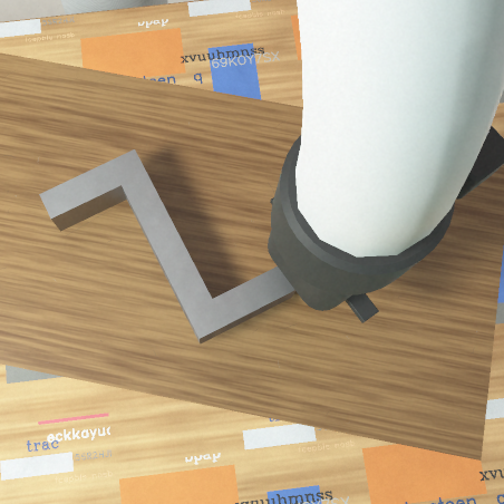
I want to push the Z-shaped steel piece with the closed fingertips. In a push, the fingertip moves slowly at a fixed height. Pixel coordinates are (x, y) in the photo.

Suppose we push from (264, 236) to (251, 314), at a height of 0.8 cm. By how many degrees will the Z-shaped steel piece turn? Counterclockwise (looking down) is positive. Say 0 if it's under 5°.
-18

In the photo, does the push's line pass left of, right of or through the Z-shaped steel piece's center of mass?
Right of it

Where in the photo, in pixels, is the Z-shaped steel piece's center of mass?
(167, 246)
